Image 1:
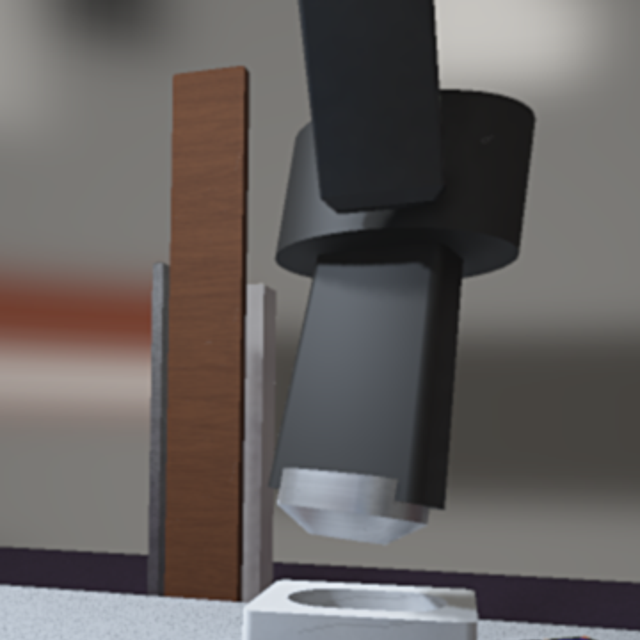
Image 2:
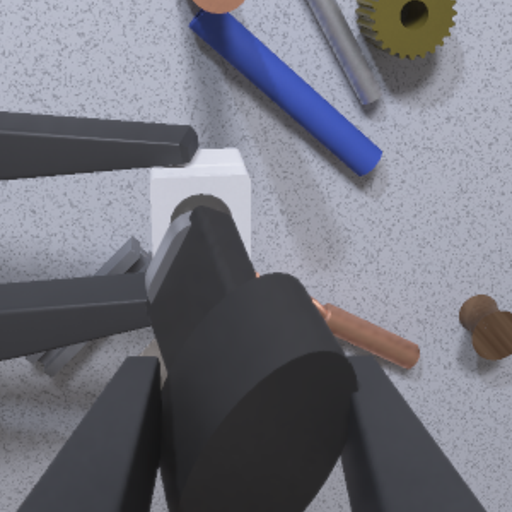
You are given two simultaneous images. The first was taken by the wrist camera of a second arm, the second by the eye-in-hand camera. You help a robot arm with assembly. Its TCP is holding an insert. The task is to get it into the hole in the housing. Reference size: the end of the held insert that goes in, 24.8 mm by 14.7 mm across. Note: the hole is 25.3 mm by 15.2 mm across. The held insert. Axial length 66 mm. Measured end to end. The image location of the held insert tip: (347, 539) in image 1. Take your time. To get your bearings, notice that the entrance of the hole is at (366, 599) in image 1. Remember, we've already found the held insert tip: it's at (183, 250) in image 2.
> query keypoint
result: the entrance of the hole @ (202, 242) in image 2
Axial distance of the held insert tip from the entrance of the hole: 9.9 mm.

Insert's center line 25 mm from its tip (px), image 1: (370, 379)
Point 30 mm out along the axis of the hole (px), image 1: (371, 409)
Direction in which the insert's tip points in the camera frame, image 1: [-0.14, 0.98, -0.14]
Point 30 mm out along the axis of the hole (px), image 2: (211, 301)
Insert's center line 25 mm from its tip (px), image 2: (207, 312)
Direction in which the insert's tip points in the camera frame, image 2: [-0.26, -0.40, 0.88]
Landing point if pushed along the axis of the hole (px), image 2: (182, 233)
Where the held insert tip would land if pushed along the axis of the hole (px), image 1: (345, 604)
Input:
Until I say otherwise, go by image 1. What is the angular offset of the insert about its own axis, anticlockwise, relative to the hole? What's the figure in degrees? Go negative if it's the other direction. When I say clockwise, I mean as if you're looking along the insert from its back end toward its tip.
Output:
-26
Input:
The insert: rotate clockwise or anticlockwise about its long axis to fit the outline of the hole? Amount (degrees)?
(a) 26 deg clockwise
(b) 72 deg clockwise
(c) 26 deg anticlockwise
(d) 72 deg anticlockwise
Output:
c
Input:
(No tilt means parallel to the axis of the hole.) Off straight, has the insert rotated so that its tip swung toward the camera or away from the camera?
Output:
Toward the camera
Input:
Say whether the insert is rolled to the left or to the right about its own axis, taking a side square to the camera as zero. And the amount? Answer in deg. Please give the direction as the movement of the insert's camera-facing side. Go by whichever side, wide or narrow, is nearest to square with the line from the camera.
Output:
34 deg left
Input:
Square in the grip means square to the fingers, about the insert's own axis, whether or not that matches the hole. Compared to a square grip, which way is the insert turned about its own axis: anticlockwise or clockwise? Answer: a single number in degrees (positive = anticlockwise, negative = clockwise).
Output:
-28
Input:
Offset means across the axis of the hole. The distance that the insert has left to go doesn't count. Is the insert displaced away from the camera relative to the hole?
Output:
No
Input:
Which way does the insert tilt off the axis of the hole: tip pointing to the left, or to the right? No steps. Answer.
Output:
Left
